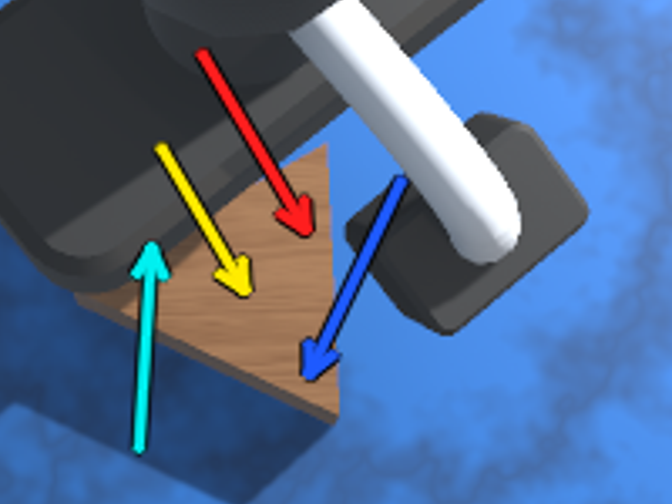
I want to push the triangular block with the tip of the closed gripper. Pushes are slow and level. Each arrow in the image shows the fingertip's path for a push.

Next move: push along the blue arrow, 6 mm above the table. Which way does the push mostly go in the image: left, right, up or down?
down

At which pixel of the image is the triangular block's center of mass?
(245, 289)

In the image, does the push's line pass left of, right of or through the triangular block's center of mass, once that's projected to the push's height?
Right of it

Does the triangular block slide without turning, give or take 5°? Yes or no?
No
